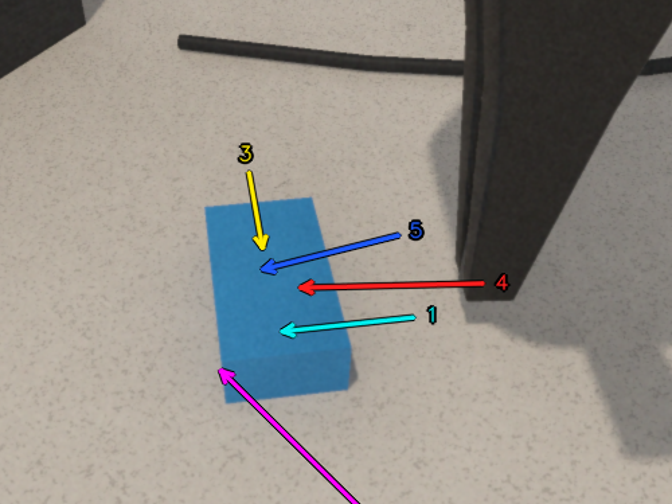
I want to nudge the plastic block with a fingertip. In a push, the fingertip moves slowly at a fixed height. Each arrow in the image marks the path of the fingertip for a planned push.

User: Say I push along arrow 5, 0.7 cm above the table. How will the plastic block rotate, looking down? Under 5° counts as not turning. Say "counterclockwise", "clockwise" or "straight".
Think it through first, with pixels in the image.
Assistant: The push goes from (398, 235) to (263, 269).
In the image, it goes mostly left.
The center of mass is at (271, 292).
The push's line passes above the center of mass.
Pushing left, above the center of mass, turns it counterclockwise.
Answer: counterclockwise
